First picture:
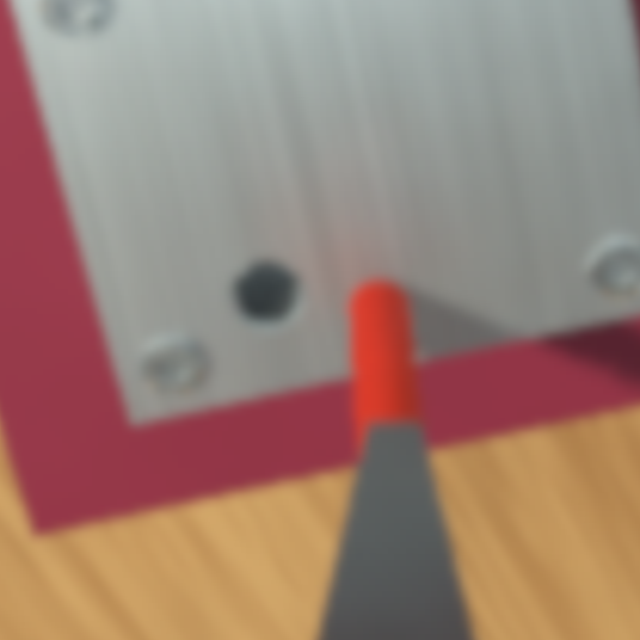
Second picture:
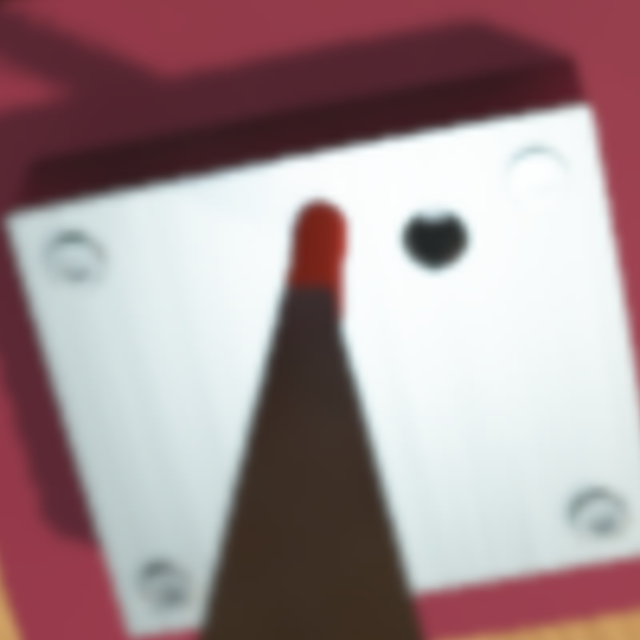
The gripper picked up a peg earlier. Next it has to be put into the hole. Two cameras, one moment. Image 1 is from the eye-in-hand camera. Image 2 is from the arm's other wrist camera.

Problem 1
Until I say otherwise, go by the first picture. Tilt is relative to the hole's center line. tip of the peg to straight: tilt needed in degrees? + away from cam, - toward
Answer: +4°

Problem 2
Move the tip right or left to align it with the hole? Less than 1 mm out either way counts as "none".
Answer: left

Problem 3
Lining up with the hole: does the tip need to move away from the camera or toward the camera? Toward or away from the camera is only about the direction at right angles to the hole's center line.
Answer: toward
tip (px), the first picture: (379, 307)
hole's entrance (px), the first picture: (267, 295)
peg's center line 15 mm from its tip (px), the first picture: (385, 378)
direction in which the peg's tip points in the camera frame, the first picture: [-0.04, -0.50, 0.86]
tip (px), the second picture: (320, 226)
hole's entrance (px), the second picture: (435, 238)
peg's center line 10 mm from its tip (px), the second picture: (317, 261)
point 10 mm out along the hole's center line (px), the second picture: (436, 282)
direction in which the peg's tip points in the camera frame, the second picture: [0.04, -0.37, 0.93]
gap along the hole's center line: 0.4 mm
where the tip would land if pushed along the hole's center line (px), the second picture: (320, 224)
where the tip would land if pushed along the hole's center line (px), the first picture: (379, 305)

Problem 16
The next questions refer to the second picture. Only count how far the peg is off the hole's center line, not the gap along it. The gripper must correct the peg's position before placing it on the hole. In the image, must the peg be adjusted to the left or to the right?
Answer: To the right
